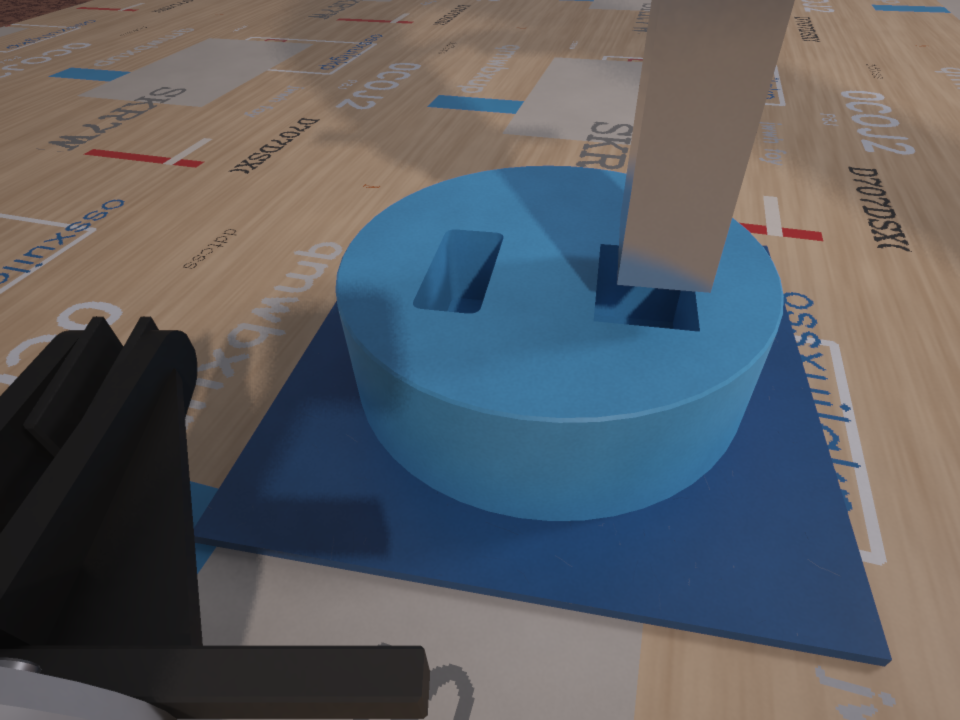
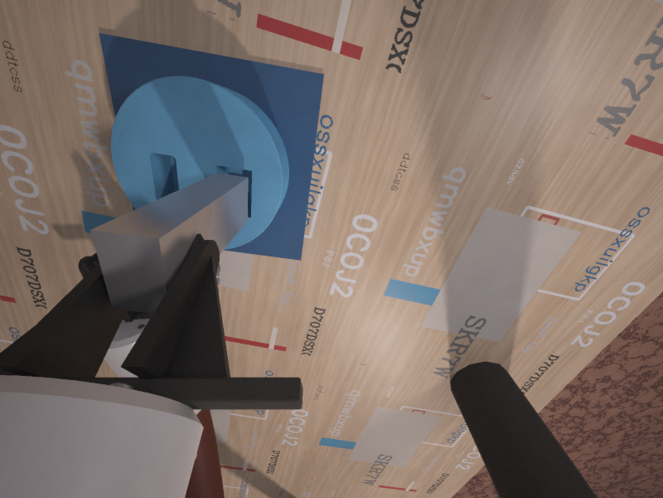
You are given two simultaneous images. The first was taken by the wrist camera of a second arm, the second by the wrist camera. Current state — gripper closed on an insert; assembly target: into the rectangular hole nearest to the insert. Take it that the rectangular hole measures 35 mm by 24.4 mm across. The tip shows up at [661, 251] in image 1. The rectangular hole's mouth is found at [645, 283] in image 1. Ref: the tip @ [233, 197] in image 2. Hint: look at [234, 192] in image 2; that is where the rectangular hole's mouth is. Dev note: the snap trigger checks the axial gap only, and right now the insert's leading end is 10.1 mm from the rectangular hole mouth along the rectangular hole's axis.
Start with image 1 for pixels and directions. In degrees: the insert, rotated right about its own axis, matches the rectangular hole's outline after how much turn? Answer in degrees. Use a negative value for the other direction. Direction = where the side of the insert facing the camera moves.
0
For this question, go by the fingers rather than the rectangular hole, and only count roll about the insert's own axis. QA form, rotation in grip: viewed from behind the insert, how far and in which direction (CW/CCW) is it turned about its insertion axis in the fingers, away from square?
9° CW
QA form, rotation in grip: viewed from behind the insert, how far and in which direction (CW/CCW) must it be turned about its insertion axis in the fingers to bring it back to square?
9° CCW
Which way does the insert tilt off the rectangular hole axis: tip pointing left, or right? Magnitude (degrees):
0°
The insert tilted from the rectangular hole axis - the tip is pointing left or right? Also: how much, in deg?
0°
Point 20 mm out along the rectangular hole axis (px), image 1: [659, 213]
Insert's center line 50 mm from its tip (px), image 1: [708, 21]
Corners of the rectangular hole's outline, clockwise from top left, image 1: [600, 243], [690, 250], [700, 331], [593, 321]
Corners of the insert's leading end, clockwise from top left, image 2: [217, 172], [248, 177], [247, 220], [218, 216]
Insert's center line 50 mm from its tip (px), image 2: [201, 222]
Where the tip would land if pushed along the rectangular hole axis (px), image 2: [237, 194]
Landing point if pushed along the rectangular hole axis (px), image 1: [654, 285]
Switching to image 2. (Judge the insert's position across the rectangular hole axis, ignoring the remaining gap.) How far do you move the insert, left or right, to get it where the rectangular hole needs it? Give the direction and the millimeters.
2.1 mm left
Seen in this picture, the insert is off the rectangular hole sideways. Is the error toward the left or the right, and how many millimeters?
Toward the right, 2.1 mm
